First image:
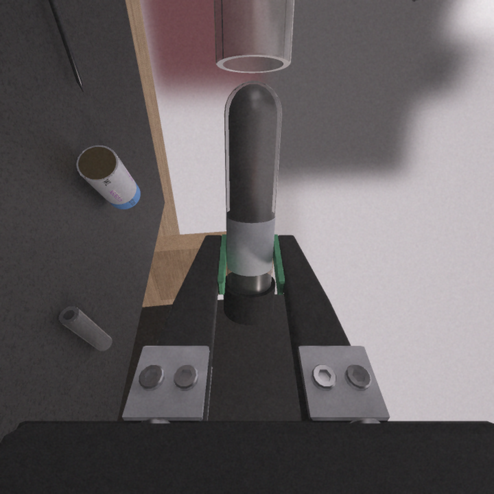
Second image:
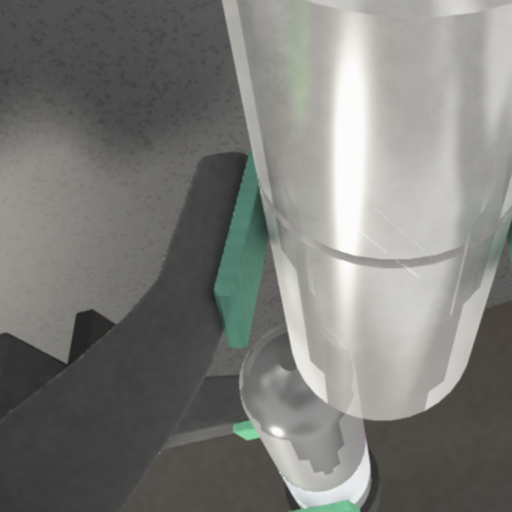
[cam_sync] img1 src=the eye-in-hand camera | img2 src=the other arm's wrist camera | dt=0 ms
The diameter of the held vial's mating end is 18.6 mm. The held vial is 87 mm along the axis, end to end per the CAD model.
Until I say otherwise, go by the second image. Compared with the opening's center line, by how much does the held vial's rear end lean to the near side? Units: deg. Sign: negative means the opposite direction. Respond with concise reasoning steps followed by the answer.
Tip at (290, 358)
50 mm back along its center line: (322, 451)
If it were straight, that would be at (310, 455)
The difference has a component of 2.1 px to the far side
At about 4.96 px/mm, that's 2.1 / 4.96 = 0.4 mm
Its rear end leans asin(0.4 / 50) = 0° that way
Answer: 0

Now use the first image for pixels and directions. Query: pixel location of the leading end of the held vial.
(253, 81)

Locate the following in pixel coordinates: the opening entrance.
(253, 65)

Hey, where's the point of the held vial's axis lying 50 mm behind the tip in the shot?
(250, 231)

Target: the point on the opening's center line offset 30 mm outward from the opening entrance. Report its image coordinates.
(251, 156)

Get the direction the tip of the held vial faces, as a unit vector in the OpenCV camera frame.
[0.01, -0.90, -0.43]

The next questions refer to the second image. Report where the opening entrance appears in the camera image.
(381, 331)

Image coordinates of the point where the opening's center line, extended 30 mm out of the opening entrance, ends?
(377, 404)

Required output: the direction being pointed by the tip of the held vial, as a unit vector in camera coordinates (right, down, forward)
[-0.02, -0.60, -0.80]

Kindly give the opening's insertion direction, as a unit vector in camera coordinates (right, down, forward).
[0.02, -0.61, -0.79]

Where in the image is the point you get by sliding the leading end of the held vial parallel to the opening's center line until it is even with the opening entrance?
(286, 338)

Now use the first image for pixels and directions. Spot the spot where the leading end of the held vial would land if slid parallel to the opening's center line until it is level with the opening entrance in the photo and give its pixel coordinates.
(254, 53)
